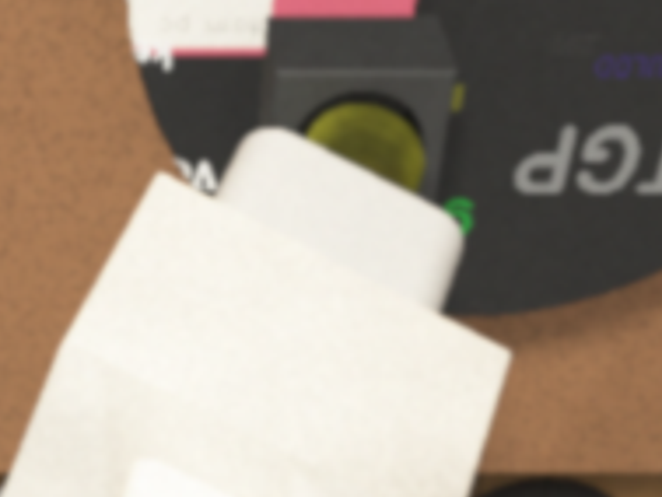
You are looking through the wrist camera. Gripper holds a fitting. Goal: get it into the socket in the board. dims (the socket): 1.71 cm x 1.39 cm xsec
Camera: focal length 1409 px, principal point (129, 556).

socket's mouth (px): (356, 154)
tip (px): (365, 154)
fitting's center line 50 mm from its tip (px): (236, 450)
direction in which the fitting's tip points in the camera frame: [0.36, -0.77, 0.53]
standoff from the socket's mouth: 3.3 mm
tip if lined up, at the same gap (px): (359, 167)
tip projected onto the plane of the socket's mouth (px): (362, 141)
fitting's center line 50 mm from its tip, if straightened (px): (427, 410)

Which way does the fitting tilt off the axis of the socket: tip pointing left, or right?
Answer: right

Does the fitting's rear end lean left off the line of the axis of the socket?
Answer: yes

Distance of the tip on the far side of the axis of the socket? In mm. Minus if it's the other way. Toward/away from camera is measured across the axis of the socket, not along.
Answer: -1.5

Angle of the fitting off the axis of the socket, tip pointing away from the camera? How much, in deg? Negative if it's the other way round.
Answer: -3

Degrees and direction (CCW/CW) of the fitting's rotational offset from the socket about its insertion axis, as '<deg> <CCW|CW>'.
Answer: 19 CW

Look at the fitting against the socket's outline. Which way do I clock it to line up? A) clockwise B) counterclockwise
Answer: B
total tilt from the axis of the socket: 23 degrees
